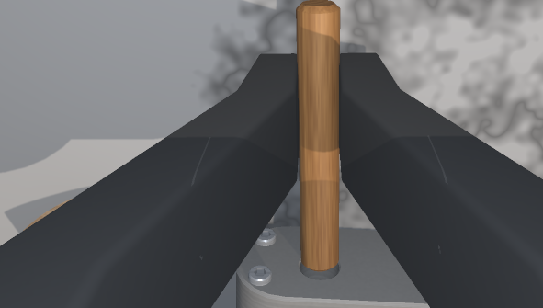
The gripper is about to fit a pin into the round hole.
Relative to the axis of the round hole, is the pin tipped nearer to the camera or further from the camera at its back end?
Further

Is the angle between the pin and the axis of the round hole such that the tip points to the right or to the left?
Right

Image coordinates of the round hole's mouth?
(319,265)

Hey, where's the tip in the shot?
(319,263)

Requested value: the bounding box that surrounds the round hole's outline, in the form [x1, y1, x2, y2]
[299, 252, 339, 279]

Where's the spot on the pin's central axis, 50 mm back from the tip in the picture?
(318,24)

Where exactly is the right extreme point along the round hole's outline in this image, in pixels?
(339,266)

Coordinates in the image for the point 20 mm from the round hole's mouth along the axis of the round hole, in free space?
(324,184)

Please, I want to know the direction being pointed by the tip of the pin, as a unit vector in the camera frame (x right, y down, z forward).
[0.01, 0.93, 0.36]

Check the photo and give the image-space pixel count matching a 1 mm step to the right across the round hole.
4.9

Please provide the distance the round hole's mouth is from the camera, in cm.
13.8 cm

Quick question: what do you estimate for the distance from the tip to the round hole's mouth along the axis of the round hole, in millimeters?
0.5 mm

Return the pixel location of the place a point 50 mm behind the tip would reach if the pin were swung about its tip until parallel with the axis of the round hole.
(334,34)

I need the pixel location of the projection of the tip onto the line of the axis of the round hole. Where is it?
(319,263)

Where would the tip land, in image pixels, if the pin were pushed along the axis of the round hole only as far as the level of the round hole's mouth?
(319,265)
